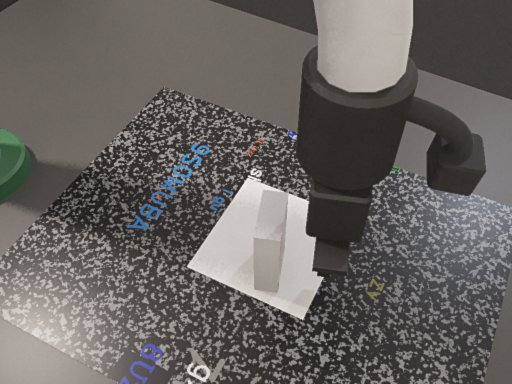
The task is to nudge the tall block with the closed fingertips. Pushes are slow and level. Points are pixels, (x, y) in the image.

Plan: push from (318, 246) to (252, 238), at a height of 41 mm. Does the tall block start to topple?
Yes
